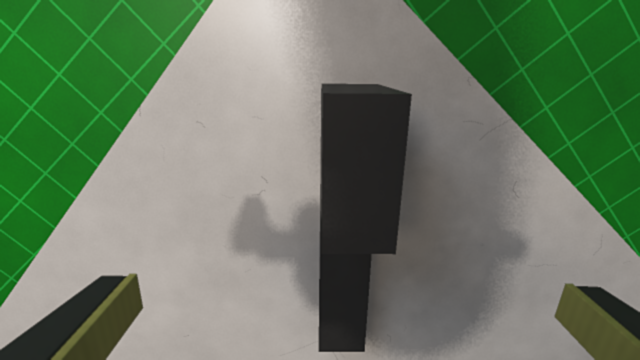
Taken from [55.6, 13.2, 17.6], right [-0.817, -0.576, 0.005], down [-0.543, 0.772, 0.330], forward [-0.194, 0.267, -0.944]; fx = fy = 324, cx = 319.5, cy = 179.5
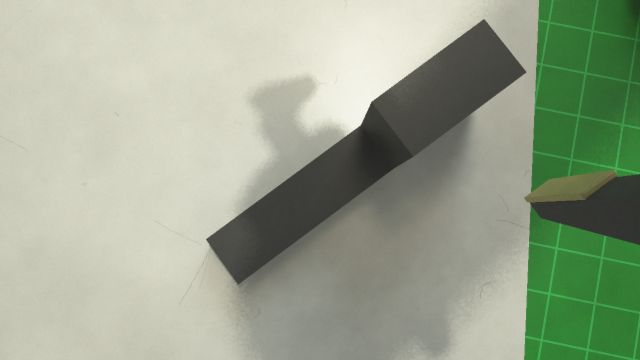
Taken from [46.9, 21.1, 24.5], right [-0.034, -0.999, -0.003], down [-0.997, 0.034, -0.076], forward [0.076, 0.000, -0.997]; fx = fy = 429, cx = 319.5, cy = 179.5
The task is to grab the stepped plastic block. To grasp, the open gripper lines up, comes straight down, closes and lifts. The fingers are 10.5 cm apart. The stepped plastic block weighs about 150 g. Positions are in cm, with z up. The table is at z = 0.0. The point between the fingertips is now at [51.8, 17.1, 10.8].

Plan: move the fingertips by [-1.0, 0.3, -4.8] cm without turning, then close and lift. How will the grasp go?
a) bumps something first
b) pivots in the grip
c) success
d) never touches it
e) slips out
c

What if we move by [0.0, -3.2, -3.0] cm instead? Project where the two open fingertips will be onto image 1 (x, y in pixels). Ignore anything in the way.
[236, 155] and [571, 165]

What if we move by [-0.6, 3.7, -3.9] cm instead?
[167, 296] and [430, 302]

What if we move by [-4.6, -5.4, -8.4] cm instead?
[370, 143] and [588, 149]

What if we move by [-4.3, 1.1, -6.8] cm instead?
[287, 255] and [503, 261]

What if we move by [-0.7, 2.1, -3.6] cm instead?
[184, 273] and [461, 280]

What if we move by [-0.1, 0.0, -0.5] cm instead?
[155, 279] and [548, 288]
